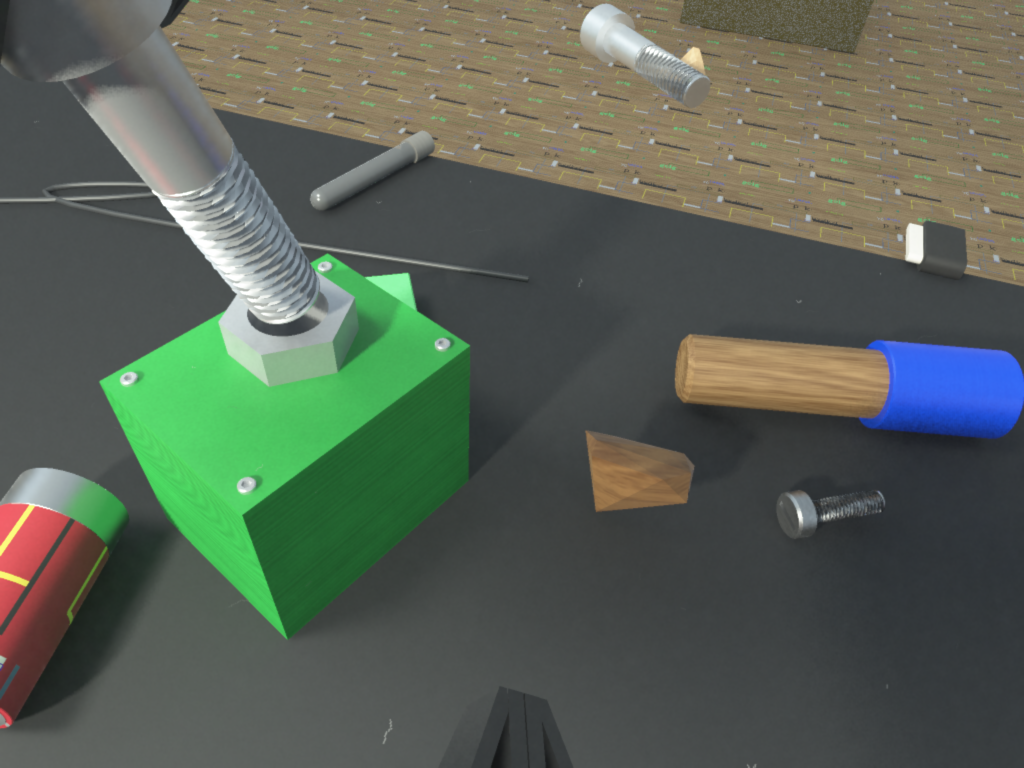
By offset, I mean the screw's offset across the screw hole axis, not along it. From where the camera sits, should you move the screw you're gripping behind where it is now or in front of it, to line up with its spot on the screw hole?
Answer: Behind

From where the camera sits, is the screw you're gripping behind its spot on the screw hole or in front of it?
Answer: In front

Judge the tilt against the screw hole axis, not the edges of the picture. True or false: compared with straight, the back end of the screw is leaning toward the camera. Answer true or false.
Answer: true

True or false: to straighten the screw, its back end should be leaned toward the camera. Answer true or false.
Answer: false

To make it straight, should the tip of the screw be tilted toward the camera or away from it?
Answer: The tip should be tilted 11° toward the camera.

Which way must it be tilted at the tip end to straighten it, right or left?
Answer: left
